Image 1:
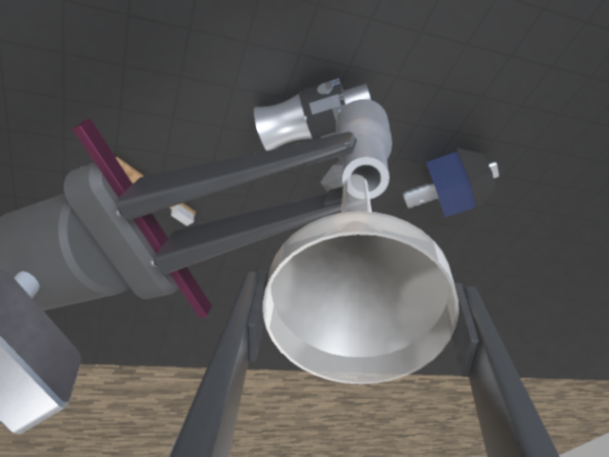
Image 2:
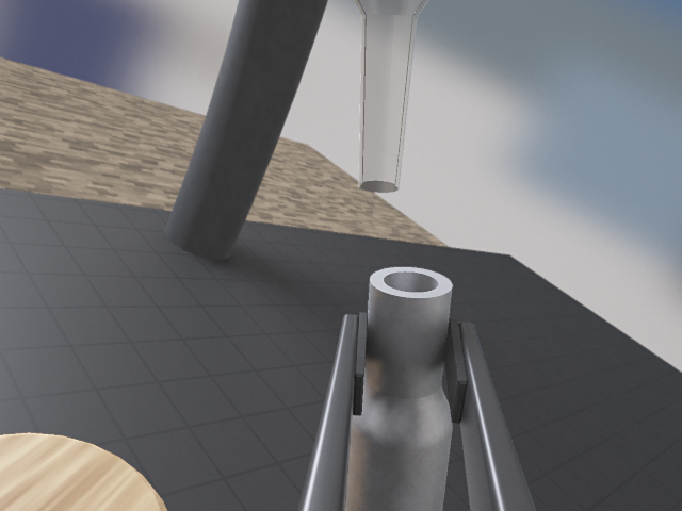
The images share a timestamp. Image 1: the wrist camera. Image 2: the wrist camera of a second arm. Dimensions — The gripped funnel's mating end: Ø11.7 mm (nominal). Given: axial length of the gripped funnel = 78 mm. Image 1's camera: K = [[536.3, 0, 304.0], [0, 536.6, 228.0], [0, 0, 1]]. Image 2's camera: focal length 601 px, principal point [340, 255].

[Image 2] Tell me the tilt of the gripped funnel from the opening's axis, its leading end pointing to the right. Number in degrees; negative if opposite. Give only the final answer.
0

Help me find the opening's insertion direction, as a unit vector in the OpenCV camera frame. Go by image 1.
[0.07, -0.51, 0.86]

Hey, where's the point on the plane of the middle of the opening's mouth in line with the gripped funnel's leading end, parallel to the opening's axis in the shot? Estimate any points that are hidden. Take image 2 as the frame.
[372, 281]

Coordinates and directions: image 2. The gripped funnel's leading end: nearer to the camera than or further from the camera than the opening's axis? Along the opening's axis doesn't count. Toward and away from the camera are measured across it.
nearer

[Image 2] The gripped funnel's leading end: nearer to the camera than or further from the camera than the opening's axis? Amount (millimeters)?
nearer, 1.8 mm

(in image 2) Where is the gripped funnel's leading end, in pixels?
[378, 187]

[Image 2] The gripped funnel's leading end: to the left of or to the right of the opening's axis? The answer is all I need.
left

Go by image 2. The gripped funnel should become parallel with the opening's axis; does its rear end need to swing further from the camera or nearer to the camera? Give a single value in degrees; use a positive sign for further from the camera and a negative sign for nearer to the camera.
0

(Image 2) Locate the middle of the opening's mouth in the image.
[410, 281]

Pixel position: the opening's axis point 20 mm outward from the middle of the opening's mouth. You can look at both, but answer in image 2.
[417, 202]

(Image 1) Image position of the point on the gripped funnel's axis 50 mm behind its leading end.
[357, 257]

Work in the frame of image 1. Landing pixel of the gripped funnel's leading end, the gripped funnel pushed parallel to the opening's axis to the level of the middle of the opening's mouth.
[354, 161]

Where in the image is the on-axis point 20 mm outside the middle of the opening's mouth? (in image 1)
[367, 200]

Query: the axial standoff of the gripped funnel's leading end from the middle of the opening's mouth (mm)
23.2 mm

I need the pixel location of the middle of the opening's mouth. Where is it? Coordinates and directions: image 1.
[365, 178]

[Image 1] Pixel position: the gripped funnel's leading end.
[355, 185]

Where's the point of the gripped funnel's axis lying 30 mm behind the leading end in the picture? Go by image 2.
[387, 49]

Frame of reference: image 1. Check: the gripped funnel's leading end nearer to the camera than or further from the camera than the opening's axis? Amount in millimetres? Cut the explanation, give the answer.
nearer, 8.3 mm

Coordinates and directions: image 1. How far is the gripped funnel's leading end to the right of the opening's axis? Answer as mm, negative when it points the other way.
-4.3

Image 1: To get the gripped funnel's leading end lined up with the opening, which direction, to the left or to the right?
right
